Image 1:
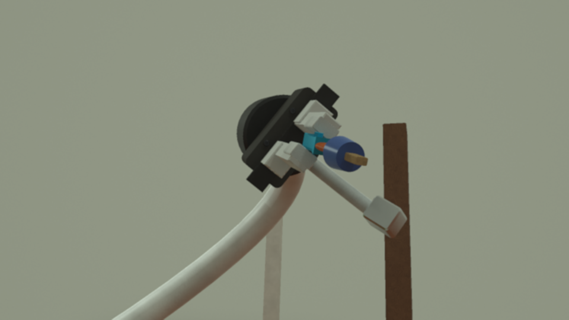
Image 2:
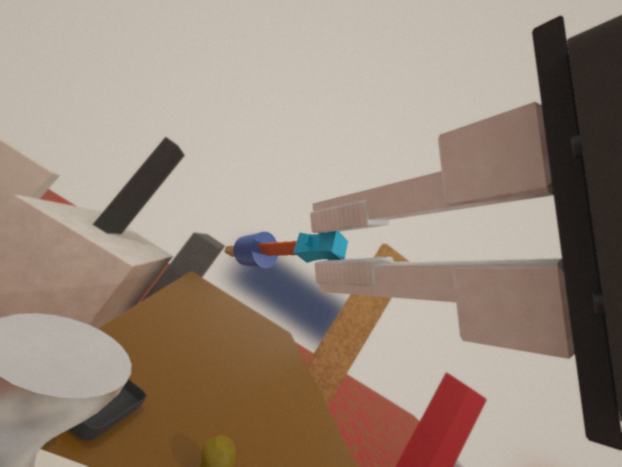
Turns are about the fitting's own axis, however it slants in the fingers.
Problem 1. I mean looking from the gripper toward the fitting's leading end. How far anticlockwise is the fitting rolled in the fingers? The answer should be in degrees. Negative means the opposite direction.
-29.8
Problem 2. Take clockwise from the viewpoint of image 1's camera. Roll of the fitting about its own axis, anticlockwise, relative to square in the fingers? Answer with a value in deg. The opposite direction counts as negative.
29.8
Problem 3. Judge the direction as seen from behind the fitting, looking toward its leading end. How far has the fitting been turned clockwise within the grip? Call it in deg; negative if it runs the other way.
29.8
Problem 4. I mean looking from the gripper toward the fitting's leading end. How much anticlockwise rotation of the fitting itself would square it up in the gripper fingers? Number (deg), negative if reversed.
29.8
